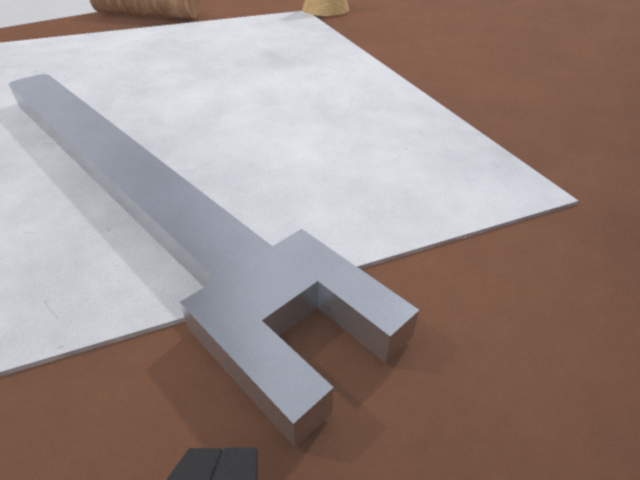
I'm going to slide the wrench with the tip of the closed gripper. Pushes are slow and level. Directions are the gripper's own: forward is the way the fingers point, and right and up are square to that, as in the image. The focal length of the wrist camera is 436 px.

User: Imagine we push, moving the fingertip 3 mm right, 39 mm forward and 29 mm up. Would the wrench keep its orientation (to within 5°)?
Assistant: No

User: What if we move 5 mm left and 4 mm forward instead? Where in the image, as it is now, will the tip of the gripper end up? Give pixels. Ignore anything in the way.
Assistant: (207, 455)

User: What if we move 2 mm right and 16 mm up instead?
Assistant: (228, 401)
